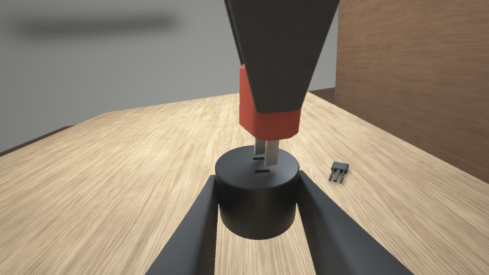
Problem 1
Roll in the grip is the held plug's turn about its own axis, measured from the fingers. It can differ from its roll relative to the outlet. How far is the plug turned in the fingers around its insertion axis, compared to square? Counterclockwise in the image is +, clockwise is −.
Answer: 17°
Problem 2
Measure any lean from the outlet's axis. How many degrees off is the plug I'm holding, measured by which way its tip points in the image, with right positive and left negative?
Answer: -3°
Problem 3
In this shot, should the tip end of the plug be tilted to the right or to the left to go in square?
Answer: It should be tilted to the right.
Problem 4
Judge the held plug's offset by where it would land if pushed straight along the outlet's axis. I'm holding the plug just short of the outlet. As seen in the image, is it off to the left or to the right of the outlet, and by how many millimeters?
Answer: To the right, 2.0 mm
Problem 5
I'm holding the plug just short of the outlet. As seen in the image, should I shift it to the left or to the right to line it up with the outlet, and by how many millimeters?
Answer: To the left, 2.0 mm
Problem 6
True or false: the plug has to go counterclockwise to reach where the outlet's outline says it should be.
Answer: False.
